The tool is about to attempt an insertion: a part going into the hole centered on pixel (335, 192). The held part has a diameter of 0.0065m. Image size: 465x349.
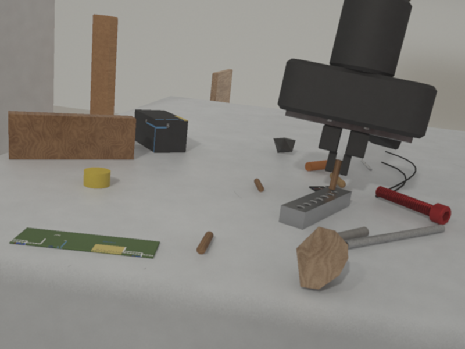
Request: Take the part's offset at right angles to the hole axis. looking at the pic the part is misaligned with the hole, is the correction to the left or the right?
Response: to the right
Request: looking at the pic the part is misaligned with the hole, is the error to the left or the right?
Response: to the left
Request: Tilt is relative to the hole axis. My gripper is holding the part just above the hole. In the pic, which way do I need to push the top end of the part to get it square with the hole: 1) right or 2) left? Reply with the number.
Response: 2
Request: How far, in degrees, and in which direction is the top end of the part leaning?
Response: 4° to the right
